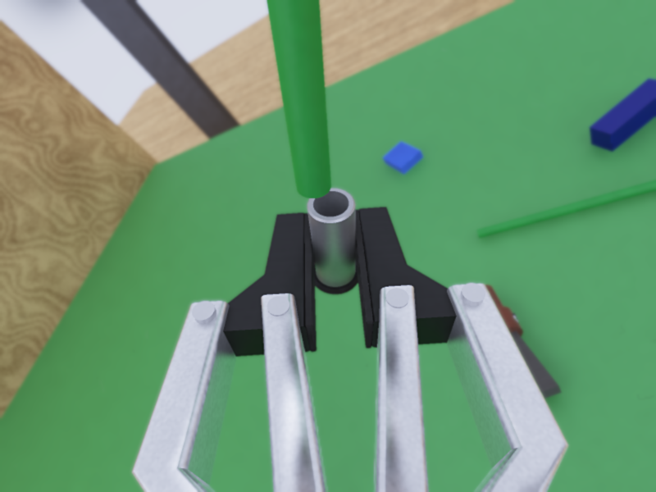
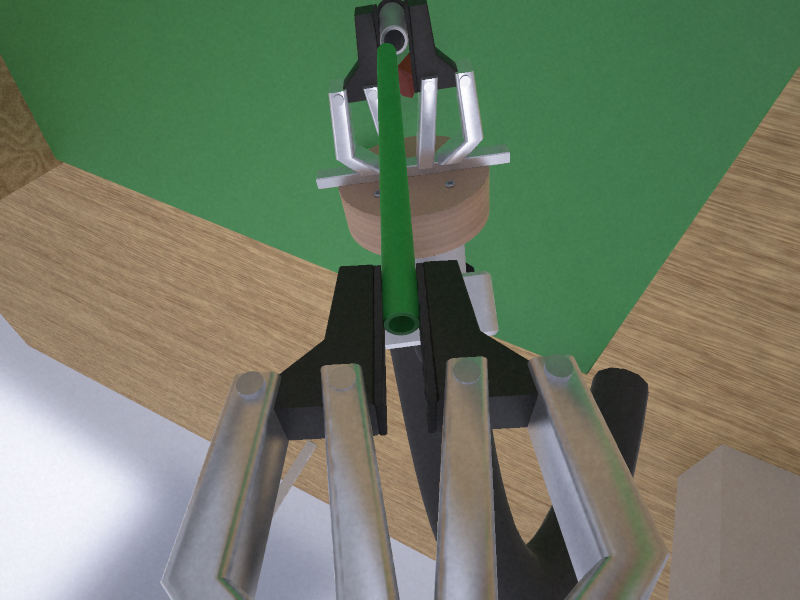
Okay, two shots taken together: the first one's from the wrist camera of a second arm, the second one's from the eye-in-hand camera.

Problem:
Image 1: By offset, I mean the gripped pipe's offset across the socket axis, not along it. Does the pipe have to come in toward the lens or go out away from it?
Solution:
out
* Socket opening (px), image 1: [331, 203]
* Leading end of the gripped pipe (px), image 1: [313, 185]
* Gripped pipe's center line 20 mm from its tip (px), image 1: [303, 98]
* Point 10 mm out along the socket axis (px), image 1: [328, 169]
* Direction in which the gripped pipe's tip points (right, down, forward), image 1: [0.05, 0.62, 0.78]
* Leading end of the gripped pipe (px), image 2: [386, 53]
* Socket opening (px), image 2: [394, 40]
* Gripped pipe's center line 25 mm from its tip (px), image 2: [388, 83]
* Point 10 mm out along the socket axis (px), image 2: [395, 51]
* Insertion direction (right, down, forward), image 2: [-0.04, -0.74, 0.67]
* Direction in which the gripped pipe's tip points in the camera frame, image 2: [-0.04, -0.74, 0.67]
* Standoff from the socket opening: 6.9 mm
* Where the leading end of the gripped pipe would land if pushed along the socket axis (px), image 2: [386, 45]
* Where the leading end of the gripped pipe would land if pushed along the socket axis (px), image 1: [316, 208]
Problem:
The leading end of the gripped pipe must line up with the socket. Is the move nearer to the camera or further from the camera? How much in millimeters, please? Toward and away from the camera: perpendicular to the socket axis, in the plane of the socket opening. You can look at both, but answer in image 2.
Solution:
Nearer, 1.6 mm
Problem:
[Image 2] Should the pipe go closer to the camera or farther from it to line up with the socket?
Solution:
Closer
